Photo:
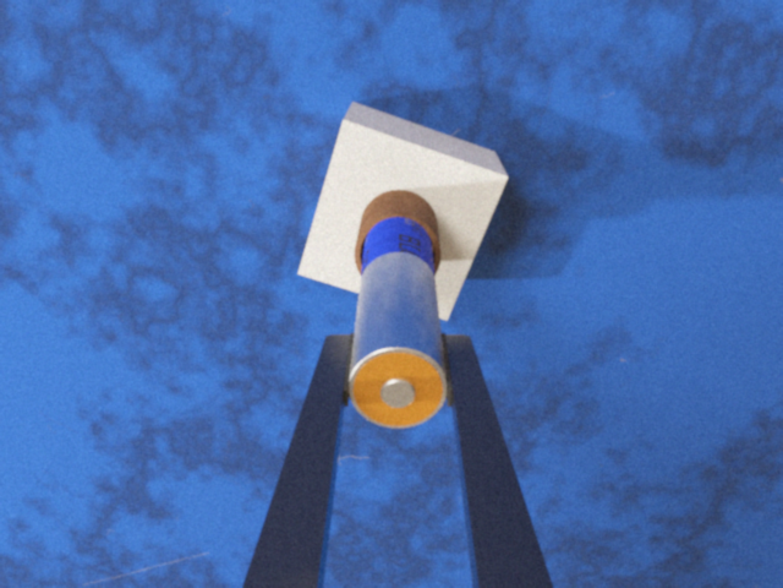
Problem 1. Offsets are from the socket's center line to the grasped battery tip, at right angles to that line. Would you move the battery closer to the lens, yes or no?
No

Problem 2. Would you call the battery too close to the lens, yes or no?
Yes

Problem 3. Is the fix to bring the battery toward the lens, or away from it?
Away from the lens, 3 mm.

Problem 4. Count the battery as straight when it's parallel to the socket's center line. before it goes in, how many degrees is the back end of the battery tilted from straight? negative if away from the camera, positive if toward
-2°

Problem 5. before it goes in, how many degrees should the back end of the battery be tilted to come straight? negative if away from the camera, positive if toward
+2°

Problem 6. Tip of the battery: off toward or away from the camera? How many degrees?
Toward, 2°
